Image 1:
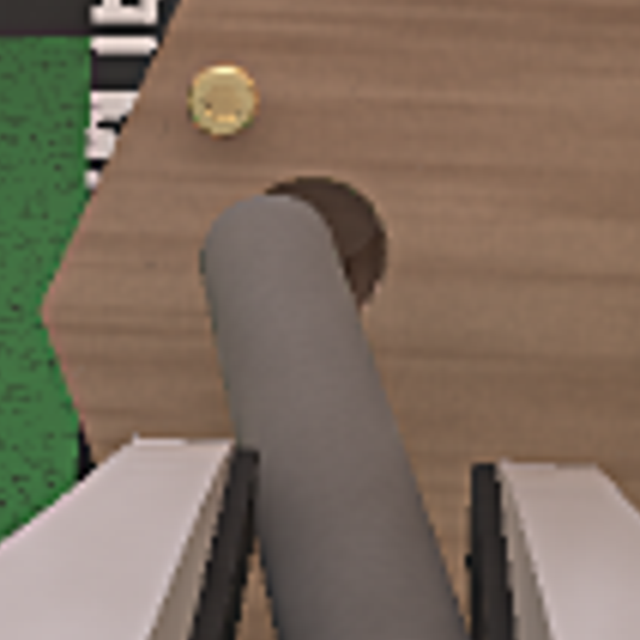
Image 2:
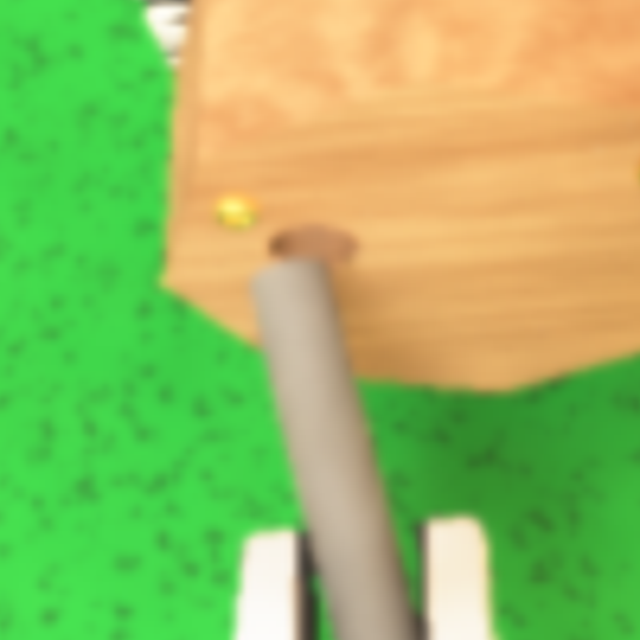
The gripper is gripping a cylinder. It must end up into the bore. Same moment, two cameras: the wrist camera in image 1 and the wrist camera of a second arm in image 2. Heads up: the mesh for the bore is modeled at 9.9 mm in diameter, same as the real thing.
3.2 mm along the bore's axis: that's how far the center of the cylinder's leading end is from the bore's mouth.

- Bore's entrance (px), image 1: (312, 253)
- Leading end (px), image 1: (267, 257)
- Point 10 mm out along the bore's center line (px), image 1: (305, 291)
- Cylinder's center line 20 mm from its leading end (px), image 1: (308, 410)
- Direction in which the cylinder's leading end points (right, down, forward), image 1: [-0.17, -0.21, 0.96]
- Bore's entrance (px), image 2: (314, 249)
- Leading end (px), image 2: (288, 275)
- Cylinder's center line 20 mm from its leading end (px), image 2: (329, 448)
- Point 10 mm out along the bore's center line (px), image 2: (314, 329)
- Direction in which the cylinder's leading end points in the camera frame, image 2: [-0.29, -0.90, 0.33]
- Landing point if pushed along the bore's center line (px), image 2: (288, 250)
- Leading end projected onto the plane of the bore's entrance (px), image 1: (270, 245)
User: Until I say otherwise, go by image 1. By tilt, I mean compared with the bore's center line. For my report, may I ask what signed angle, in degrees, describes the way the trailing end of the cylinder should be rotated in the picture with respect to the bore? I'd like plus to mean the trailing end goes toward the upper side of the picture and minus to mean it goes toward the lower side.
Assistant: +11°
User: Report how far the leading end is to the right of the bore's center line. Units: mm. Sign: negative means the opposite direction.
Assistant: -2.9
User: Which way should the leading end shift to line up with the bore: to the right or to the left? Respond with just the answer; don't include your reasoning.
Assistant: Right
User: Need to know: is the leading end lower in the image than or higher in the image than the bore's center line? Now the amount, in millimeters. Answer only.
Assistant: Higher, 0.5 mm
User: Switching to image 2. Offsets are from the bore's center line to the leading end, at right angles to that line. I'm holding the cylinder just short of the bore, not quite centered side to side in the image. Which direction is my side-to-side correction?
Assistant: Rightward.
